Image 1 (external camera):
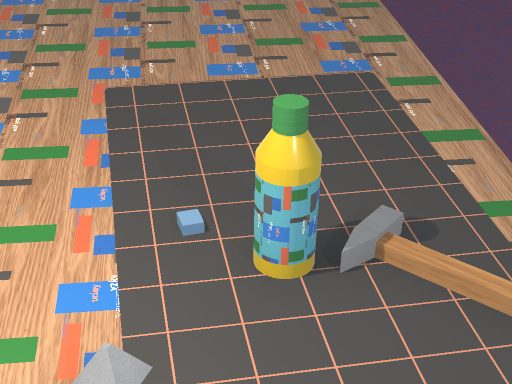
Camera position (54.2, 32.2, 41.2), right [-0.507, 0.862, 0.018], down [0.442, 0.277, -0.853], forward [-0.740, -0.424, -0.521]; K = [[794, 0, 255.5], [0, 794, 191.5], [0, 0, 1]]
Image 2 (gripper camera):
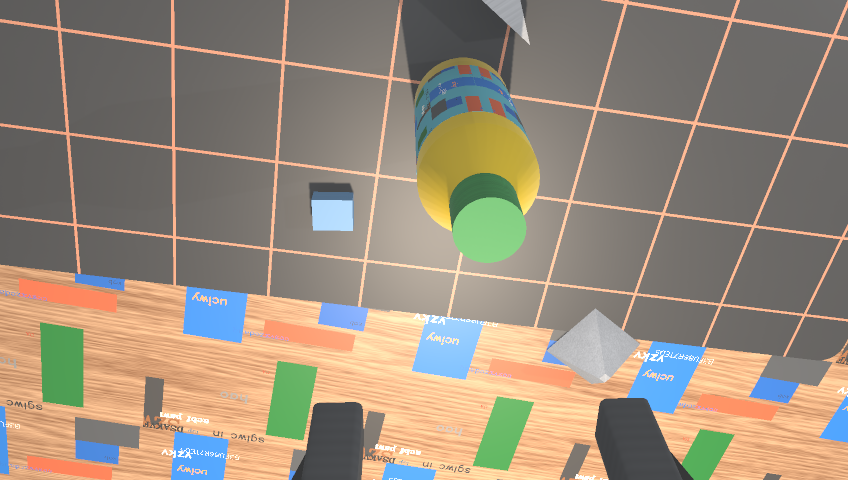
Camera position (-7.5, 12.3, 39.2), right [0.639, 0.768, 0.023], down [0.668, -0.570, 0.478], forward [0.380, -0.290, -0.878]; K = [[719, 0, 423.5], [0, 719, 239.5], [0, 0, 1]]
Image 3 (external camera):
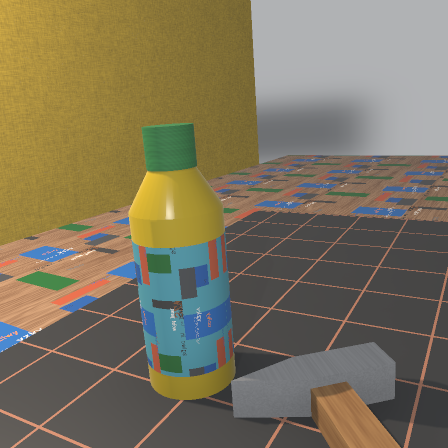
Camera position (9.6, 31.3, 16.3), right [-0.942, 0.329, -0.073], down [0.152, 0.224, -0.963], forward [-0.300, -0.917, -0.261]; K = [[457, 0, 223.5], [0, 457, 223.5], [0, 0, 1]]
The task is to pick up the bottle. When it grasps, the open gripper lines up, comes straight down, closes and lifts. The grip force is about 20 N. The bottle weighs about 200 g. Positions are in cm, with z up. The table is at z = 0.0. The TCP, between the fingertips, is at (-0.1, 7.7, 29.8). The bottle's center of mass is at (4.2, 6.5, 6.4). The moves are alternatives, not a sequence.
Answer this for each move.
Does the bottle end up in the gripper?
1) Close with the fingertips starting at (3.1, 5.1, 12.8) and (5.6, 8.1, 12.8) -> Yes.
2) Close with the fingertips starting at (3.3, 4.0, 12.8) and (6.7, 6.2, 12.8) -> No.
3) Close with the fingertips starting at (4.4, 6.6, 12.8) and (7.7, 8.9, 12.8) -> No.
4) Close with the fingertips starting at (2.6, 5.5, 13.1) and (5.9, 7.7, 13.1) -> Yes.
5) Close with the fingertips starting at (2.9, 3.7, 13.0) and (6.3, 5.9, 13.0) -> No.
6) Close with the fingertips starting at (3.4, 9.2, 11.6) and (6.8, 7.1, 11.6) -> No.
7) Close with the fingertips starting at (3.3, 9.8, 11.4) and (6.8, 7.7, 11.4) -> No.
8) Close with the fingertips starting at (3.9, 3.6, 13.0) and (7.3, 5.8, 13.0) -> No.
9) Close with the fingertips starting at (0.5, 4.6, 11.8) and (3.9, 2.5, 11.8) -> No.
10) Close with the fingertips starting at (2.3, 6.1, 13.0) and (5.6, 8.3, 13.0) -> Yes.
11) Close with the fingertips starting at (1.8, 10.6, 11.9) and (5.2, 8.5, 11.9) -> No.
